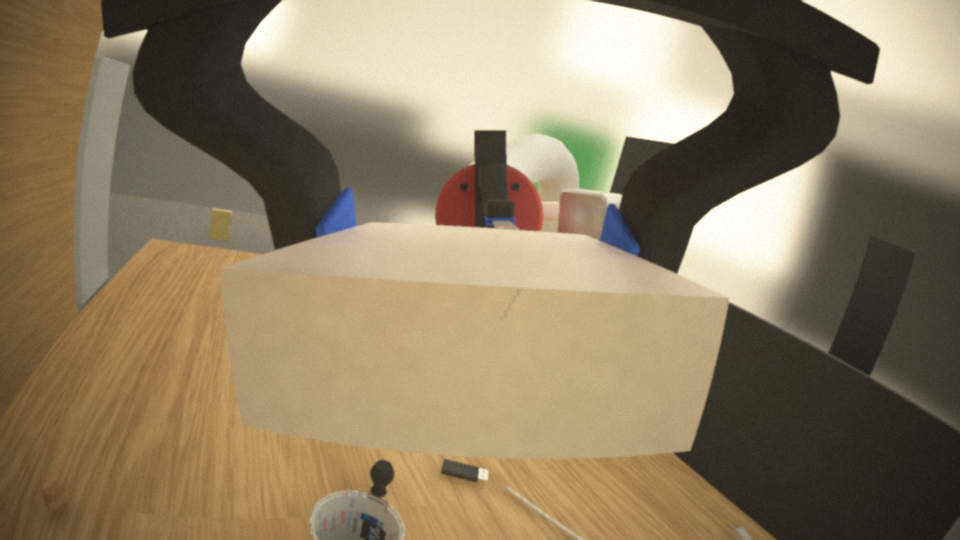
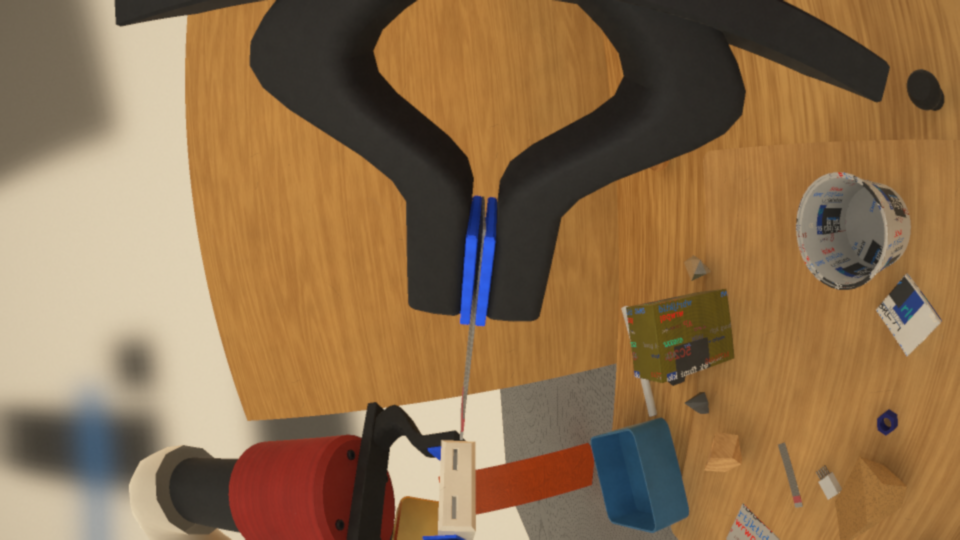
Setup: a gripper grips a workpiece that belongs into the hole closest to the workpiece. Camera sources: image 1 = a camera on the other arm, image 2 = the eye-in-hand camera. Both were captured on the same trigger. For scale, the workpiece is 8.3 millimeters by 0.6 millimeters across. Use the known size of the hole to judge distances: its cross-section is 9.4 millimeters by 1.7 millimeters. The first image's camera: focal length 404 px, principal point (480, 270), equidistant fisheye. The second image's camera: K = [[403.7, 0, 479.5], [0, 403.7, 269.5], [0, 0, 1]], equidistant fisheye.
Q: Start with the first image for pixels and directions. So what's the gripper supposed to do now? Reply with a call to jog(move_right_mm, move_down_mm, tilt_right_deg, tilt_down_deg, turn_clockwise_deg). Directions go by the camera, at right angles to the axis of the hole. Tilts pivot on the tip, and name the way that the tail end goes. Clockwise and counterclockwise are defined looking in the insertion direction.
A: jog(-0.1, 0.0, 0, 0, 0)
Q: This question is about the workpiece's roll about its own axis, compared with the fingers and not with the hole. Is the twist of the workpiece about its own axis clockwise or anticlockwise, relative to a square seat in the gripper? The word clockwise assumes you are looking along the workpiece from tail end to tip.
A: anticlockwise
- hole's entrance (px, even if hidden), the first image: (531, 261)
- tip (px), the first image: (507, 229)
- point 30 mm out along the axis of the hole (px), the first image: (517, 242)
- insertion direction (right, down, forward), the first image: [0.00, 0.19, -0.98]
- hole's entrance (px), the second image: (454, 507)
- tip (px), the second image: (461, 424)
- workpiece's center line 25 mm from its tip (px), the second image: (468, 359)
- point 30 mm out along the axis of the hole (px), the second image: (456, 481)
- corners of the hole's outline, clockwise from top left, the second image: (452, 495), (456, 496), (456, 519), (451, 518)
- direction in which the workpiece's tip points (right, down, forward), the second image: [-0.08, 0.77, 0.64]
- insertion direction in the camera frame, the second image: [-0.08, 0.77, 0.64]
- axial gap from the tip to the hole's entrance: 69.0 mm
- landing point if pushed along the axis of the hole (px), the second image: (454, 507)
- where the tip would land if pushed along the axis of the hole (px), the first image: (532, 261)
